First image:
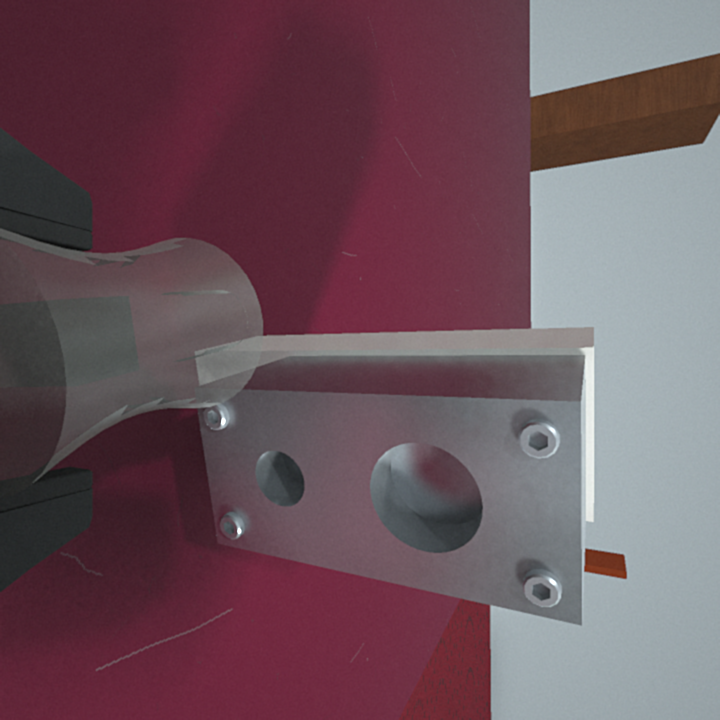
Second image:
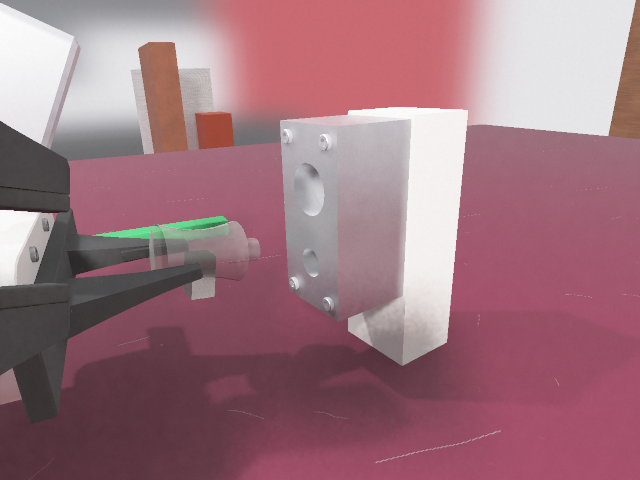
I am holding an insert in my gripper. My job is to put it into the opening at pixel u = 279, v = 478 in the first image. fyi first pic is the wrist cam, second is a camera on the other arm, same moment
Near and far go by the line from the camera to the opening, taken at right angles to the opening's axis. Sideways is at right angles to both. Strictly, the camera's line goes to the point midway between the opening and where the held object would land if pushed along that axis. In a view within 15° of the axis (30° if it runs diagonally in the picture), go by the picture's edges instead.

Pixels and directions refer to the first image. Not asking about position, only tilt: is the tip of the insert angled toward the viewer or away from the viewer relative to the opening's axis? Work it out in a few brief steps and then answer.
If it were straight, the insert would be seen about 43° from end-on
It's seen about 34° from end-on
Its back end leans 43 - 34 = 9° toward the viewer, so its tip points away from the viewer
Answer: away
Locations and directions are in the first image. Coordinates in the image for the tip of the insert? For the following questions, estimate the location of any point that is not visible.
(222, 319)
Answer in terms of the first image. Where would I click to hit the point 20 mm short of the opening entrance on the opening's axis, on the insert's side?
(204, 532)
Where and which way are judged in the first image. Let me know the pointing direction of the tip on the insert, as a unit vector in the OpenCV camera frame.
[0.30, -0.17, 0.94]
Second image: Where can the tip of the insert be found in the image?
(255, 249)
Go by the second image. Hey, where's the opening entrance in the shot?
(310, 262)
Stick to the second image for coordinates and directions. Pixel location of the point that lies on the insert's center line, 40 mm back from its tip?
(162, 257)
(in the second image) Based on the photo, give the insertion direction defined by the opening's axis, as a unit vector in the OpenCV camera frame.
[0.81, -0.23, 0.55]
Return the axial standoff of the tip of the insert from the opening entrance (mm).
7.4 mm
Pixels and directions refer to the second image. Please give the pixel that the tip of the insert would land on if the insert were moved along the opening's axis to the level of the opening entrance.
(270, 245)
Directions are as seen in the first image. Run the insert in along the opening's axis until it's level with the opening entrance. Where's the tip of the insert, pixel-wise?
(250, 314)
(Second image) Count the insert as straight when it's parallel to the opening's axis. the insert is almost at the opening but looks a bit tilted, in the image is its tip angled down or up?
its tip is angled down.
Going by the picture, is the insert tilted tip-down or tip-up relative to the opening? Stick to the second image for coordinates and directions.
tip-down
